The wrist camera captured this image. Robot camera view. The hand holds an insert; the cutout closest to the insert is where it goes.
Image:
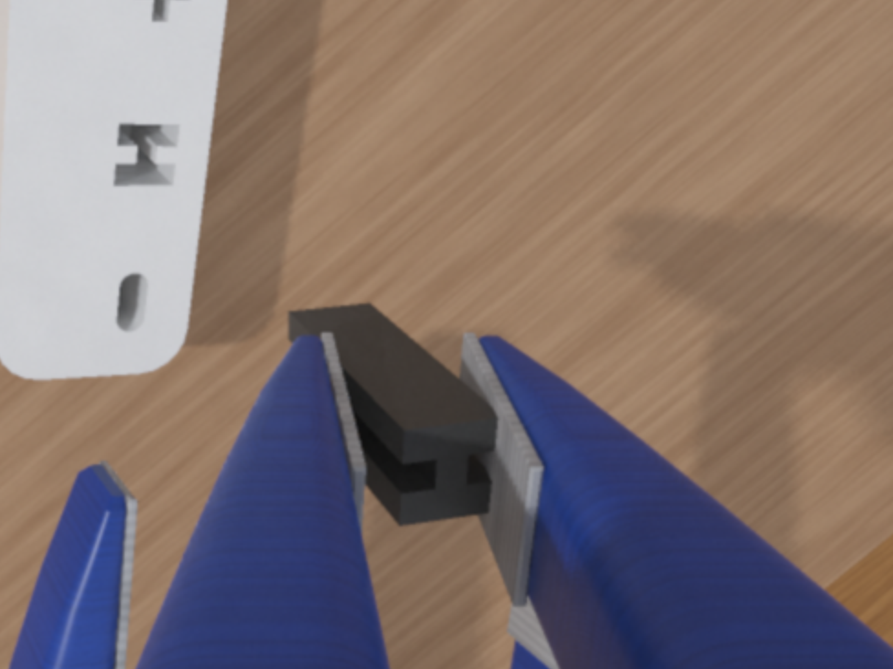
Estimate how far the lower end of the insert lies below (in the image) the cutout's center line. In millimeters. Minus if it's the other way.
+1.1

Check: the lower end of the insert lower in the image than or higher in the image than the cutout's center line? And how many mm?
Lower, 1.1 mm

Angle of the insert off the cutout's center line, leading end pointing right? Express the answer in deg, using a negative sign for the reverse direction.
+5.6

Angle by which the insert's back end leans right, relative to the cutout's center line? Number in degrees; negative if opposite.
-5.6

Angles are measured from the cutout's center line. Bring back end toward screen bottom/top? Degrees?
Toward screen bottom, 6.6°

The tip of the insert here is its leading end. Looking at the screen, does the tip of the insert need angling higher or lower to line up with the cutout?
Higher

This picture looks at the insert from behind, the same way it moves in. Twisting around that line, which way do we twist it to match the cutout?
Clockwise.

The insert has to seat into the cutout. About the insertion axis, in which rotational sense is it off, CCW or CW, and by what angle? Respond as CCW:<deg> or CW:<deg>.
CCW:6.1
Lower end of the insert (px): (328, 347)
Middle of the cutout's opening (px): (146, 155)
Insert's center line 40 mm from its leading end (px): (445, 466)
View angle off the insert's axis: 28.7°
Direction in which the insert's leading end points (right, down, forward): [-0.25, -0.38, 0.89]
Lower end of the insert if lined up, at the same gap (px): (330, 340)
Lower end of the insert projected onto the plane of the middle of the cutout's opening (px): (145, 160)
